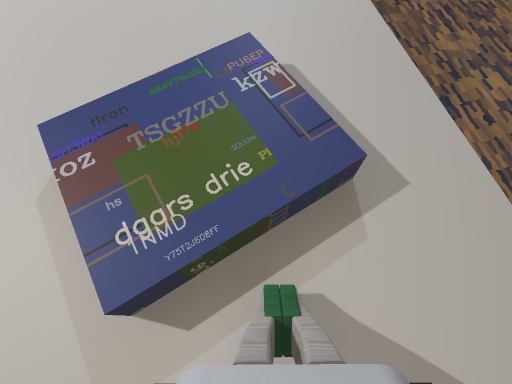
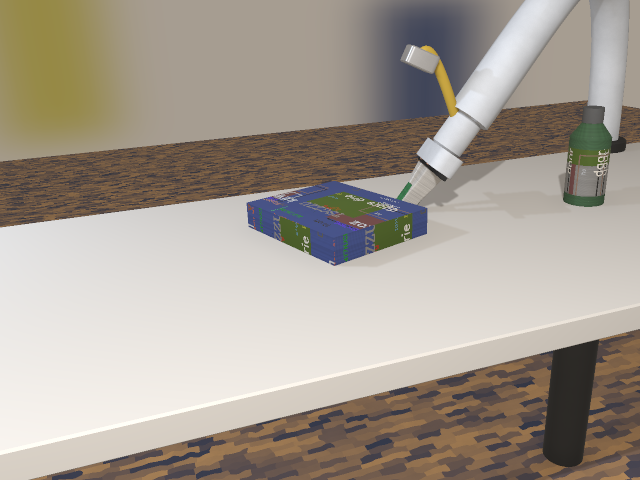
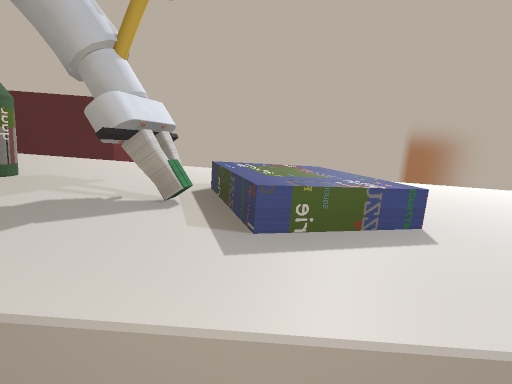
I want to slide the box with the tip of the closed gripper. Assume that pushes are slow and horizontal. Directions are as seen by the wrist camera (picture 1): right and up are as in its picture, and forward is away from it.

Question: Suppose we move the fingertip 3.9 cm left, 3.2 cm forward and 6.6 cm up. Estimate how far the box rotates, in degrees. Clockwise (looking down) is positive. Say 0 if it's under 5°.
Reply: 0

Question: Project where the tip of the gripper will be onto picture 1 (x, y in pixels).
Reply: [223, 197]

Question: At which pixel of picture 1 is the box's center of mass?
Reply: [199, 152]

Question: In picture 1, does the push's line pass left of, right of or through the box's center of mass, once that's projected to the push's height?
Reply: Through it

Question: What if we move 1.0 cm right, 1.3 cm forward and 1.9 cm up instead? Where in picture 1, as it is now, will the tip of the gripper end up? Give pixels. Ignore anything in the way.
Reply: [291, 267]

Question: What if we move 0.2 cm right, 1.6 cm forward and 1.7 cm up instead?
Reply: [280, 268]
